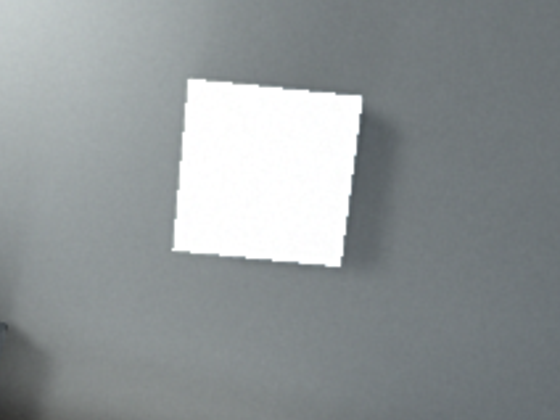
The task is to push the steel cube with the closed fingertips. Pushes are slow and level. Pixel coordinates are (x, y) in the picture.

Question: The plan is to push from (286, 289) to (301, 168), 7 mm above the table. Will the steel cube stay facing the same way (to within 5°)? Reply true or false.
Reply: false

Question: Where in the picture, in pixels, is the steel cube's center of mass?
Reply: (262, 166)

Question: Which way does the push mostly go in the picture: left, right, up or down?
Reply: up
